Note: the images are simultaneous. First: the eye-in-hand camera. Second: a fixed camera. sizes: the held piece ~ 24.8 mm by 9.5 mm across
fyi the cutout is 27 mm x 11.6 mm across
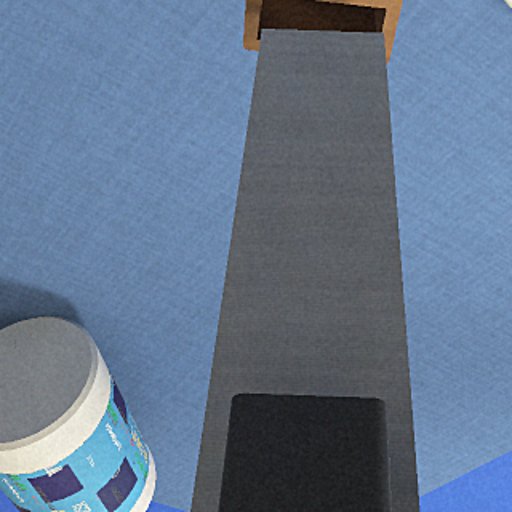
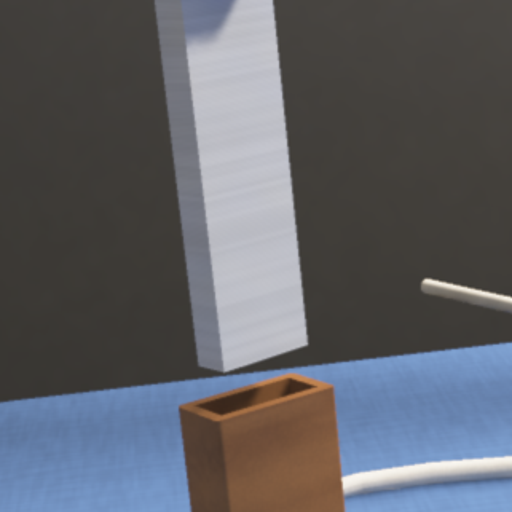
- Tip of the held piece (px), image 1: (322, 50)
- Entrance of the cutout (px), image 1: (320, 24)
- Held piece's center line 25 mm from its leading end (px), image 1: (319, 128)
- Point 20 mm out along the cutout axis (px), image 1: (319, 79)
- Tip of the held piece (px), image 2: (253, 355)
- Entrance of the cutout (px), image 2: (256, 396)
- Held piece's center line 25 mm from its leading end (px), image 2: (241, 249)
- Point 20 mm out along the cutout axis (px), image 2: (247, 312)
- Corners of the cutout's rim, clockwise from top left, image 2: (193, 405), (289, 377), (317, 386), (221, 415)
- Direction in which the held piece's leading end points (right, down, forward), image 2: [0.11, 0.96, 0.26]
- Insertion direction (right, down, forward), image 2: [0.11, 0.96, 0.26]
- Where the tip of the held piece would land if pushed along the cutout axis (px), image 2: (257, 395)
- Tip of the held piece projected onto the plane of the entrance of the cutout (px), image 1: (322, 24)

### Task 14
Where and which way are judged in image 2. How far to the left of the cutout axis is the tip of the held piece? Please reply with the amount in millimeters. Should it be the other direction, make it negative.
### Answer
0

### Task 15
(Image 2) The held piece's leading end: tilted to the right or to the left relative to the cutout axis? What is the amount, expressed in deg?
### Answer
0°

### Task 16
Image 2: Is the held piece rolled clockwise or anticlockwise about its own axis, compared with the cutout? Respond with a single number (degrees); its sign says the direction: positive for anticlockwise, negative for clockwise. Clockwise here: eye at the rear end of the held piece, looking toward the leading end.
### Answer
5

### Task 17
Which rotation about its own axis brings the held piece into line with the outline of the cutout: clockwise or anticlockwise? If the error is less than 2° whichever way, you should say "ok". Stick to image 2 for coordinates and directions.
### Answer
Clockwise

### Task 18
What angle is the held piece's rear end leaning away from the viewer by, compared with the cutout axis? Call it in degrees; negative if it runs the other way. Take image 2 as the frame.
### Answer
0

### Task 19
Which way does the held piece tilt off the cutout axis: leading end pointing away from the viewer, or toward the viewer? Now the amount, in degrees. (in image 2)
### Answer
0°
